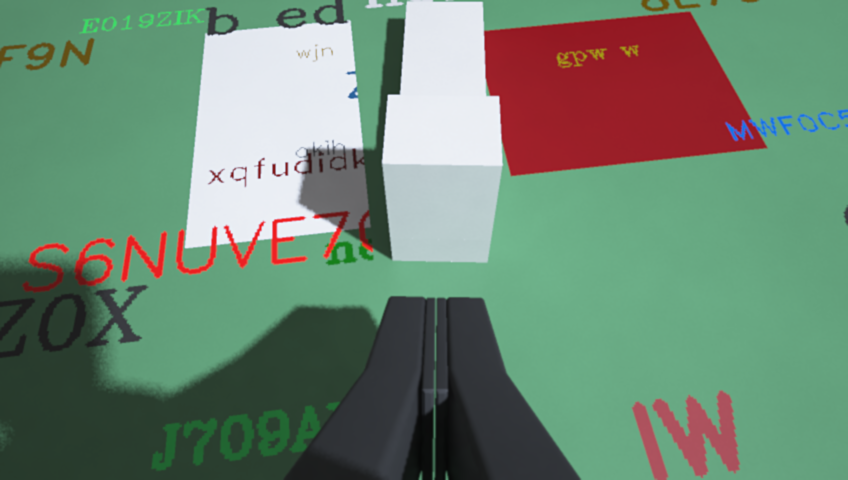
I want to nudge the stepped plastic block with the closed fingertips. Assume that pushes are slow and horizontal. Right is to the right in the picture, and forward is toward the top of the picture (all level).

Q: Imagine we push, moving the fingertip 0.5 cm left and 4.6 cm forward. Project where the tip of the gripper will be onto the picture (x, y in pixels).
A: [413, 179]

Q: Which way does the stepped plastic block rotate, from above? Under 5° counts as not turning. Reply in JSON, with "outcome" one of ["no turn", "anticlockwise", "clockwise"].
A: {"outcome": "no turn"}

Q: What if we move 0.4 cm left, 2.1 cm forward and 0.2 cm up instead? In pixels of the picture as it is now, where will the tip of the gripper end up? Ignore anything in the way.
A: [418, 257]

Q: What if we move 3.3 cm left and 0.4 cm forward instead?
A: [291, 327]

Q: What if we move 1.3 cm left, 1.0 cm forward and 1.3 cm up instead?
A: [375, 274]

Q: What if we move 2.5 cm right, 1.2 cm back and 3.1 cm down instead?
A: [533, 432]
